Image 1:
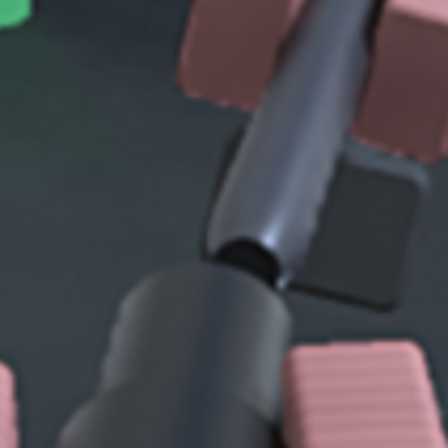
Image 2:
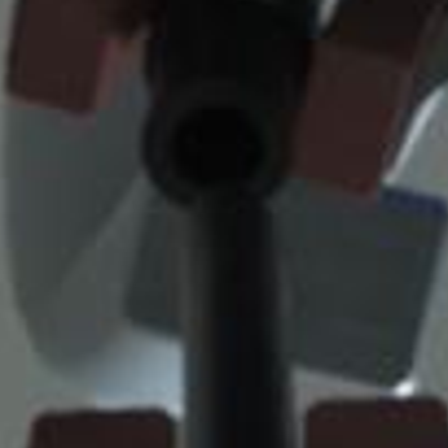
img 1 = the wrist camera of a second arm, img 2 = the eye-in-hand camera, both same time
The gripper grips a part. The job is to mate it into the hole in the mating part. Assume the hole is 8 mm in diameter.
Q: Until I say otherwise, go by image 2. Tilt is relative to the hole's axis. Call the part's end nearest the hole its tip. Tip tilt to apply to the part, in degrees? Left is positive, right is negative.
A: -4.4°
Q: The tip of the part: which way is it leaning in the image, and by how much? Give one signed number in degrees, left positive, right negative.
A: 4.4°
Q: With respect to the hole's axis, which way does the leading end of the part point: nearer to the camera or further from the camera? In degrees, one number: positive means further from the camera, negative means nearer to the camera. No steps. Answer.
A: 0.9
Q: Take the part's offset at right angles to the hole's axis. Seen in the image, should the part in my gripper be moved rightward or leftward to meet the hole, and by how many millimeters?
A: Leftward, 1.8 mm
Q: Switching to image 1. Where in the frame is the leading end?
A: (246, 269)
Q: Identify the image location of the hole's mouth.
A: (205, 344)
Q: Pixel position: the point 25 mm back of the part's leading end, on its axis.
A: (295, 136)
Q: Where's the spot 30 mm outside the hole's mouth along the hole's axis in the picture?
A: (244, 161)
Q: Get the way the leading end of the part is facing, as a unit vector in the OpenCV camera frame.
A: [-0.20, 0.36, -0.91]
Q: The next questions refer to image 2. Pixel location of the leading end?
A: (230, 211)
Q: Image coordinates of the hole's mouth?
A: (217, 148)
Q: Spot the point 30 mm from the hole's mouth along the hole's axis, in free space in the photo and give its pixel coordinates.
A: (190, 316)
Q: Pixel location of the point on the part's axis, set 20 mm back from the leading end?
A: (235, 329)
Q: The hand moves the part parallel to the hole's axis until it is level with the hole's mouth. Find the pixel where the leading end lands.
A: (238, 150)
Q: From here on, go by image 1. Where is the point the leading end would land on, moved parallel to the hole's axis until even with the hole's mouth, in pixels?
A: (231, 348)
